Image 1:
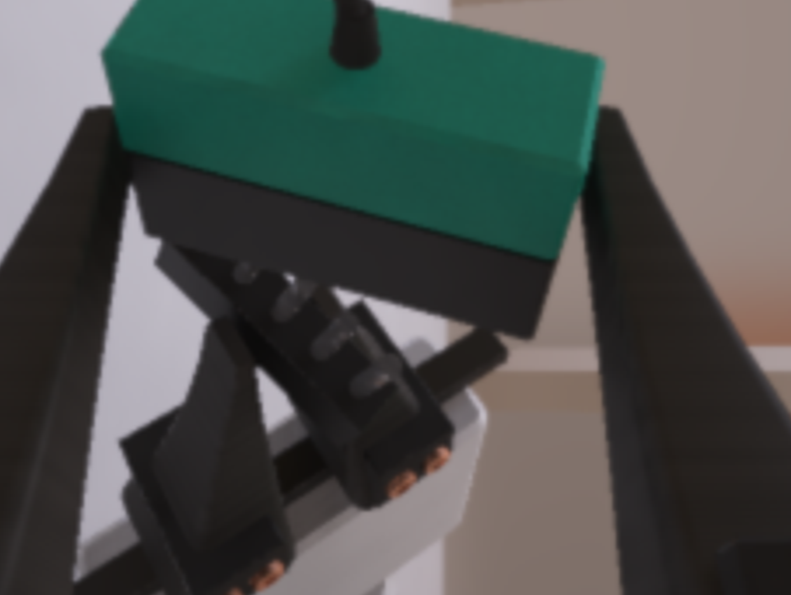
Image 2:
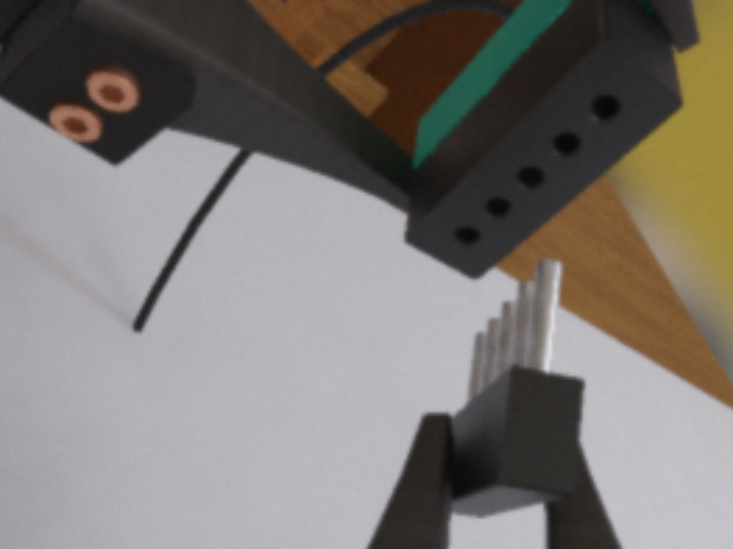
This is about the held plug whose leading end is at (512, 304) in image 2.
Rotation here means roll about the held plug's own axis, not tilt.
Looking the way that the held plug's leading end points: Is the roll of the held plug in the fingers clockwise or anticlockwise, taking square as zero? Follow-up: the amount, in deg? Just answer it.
17° clockwise

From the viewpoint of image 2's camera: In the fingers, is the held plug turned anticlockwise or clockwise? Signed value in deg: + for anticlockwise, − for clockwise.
-17

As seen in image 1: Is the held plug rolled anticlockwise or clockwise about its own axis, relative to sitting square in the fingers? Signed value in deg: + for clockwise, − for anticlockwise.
-17

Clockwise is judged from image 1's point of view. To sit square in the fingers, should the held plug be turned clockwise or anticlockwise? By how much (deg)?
17° clockwise
